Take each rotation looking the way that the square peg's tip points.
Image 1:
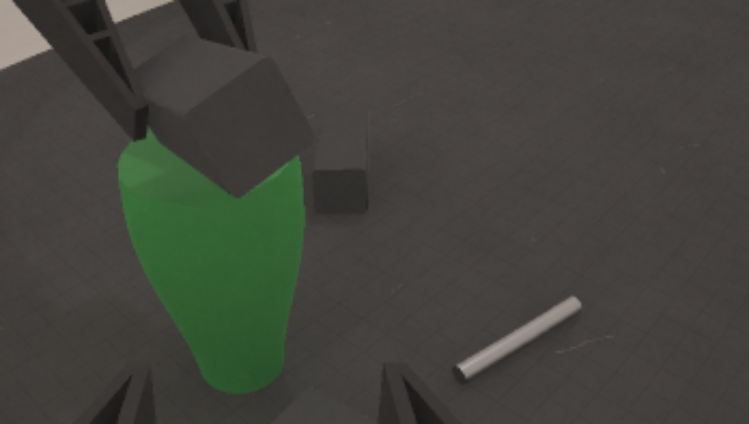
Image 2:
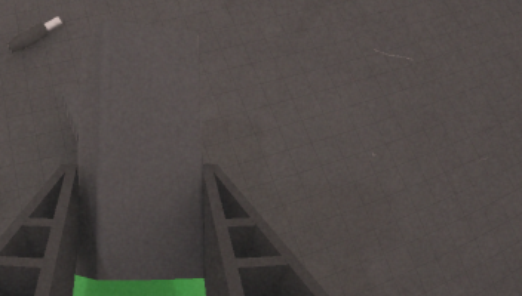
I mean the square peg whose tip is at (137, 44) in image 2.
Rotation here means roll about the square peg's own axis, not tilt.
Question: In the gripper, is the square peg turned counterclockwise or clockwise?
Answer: clockwise

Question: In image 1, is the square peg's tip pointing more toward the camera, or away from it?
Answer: toward

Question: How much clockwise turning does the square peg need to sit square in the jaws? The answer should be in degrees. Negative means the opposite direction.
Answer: -18
